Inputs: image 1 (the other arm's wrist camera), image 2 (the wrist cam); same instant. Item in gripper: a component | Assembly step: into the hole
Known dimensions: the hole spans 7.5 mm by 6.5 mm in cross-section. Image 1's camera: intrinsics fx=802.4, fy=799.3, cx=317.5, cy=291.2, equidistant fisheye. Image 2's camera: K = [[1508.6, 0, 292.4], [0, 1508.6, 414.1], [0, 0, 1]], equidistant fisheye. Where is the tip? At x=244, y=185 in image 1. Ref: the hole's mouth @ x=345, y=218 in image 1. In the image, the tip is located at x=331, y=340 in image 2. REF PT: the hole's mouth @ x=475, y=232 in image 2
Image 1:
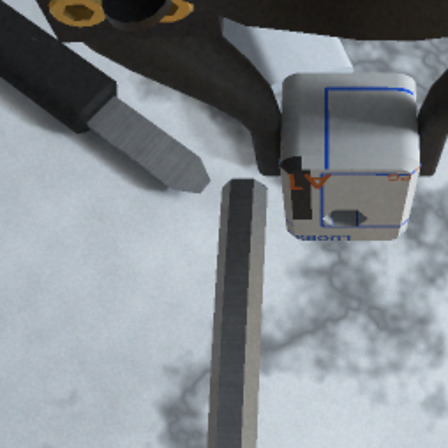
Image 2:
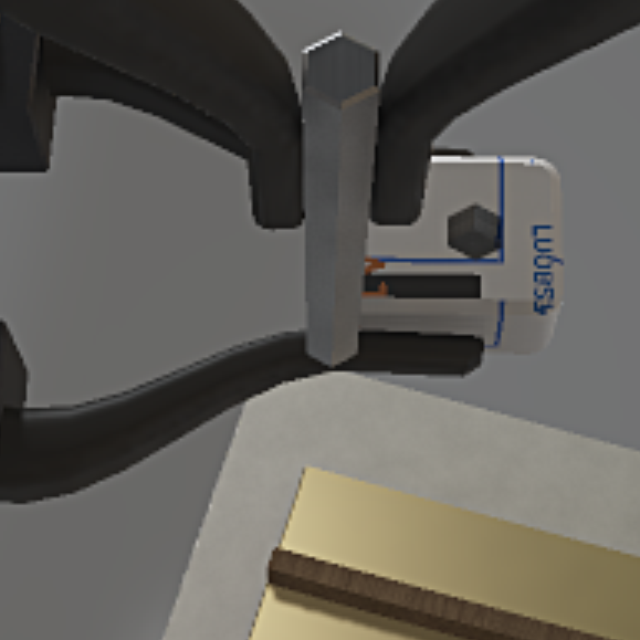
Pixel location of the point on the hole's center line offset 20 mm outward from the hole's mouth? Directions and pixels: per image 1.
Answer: x=346, y=336

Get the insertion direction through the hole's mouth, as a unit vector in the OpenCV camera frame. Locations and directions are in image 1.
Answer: [0.00, -0.94, 0.33]

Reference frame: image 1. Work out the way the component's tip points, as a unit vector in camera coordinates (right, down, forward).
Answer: [0.02, -0.96, 0.27]

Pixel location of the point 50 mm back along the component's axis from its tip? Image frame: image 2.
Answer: x=338, y=161

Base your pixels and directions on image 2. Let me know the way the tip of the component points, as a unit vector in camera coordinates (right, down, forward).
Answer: [0.01, 0.25, 0.97]

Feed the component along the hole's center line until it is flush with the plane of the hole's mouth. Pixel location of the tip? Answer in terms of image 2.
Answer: x=332, y=347

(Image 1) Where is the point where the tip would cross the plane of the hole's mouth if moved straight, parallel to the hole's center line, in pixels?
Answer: x=245, y=171

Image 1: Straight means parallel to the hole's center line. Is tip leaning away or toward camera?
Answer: toward

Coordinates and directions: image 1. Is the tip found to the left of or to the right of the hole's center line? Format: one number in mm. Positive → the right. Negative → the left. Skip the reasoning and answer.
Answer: -15.4

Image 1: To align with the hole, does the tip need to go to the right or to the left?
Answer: Right

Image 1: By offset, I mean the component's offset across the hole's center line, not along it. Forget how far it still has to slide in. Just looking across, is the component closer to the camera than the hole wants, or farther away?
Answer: closer

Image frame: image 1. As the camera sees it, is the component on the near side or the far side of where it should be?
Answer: the near side
